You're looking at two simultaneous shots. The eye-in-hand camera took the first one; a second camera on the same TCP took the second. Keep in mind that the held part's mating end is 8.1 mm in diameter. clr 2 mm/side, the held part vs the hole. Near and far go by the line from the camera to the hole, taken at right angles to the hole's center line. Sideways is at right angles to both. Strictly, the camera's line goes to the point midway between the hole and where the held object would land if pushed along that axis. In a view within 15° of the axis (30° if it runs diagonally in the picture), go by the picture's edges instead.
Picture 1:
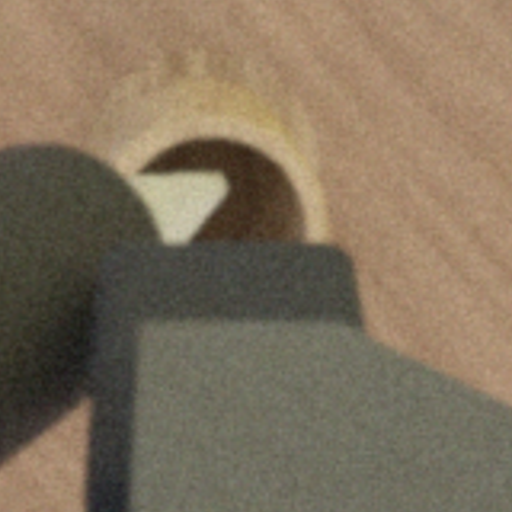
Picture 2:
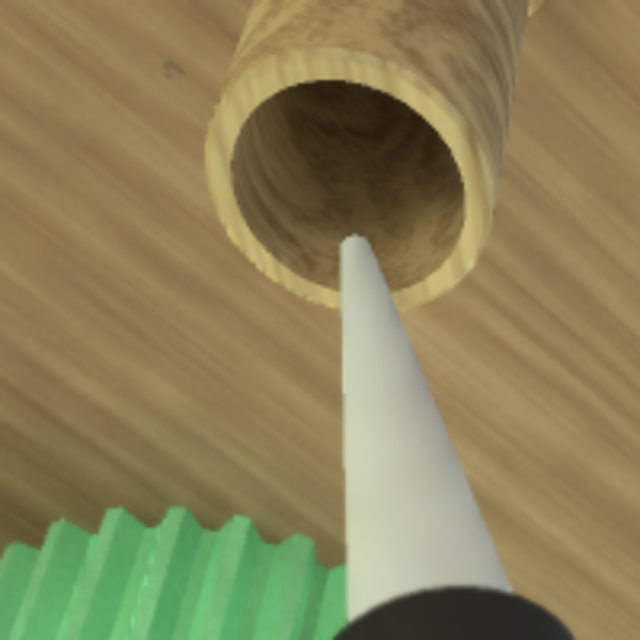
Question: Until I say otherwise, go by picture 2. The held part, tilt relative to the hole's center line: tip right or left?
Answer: left
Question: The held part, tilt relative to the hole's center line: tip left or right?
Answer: left
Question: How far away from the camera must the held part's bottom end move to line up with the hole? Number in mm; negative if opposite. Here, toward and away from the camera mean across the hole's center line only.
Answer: -3
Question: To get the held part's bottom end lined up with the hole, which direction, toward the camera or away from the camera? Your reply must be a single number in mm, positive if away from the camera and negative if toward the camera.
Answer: -3
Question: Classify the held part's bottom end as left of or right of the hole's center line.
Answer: right
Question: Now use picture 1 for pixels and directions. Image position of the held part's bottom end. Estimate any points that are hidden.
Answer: (213, 186)
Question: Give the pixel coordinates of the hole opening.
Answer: (211, 231)
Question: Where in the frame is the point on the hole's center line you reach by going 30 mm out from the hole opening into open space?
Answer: (226, 323)
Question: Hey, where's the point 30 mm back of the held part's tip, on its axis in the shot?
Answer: (73, 256)
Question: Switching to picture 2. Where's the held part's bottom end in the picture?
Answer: (355, 249)
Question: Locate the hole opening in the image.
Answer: (349, 192)
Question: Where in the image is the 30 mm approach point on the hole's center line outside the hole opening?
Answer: (251, 569)
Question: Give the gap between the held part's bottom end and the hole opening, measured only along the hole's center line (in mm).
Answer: 1 mm
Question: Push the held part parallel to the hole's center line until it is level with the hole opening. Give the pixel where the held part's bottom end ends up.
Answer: (357, 243)
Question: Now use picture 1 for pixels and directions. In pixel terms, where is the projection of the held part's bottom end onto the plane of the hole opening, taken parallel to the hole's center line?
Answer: (212, 185)
